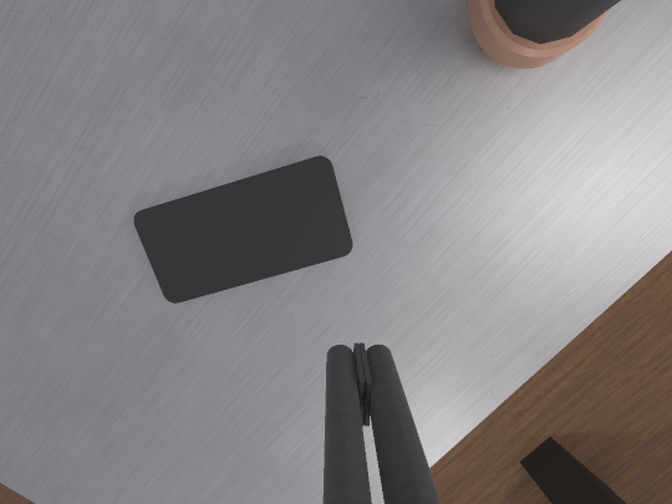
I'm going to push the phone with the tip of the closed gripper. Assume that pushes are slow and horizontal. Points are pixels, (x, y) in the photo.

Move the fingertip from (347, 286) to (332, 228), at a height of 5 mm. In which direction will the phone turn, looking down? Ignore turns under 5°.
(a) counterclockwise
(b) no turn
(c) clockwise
a
